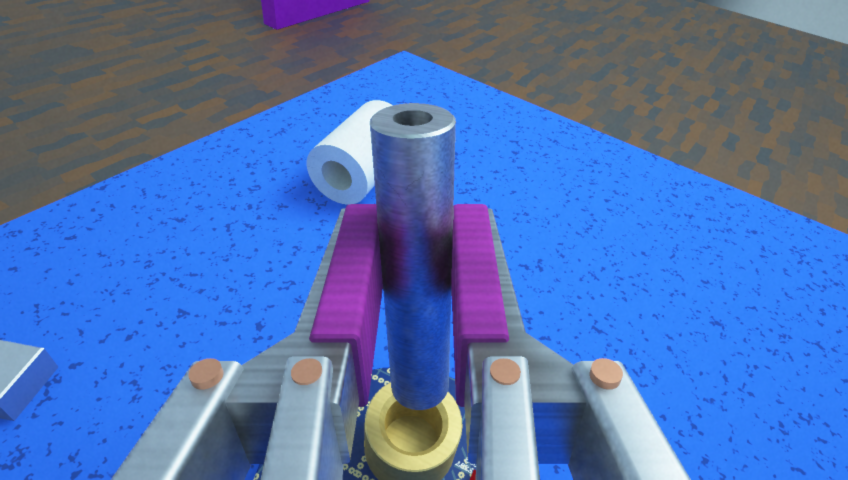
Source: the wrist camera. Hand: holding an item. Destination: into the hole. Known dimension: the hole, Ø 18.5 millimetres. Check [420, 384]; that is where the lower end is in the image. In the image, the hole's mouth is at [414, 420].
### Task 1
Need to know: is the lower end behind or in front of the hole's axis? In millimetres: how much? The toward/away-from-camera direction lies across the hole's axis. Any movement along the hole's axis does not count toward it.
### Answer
behind, 0.5 mm

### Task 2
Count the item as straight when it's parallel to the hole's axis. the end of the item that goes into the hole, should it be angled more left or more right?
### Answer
left

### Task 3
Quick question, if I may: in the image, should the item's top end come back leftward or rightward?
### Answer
It should come back 7° rightward.

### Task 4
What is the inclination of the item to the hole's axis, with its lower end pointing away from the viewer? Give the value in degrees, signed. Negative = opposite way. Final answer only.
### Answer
-7

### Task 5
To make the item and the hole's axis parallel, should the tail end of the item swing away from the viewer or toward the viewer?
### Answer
toward
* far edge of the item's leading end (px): [424, 361]
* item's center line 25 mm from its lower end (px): [418, 323]
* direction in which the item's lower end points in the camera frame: [0.00, 0.82, 0.57]
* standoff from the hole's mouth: 20.8 mm
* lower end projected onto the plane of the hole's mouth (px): [414, 418]
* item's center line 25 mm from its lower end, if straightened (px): [428, 333]
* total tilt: 10°
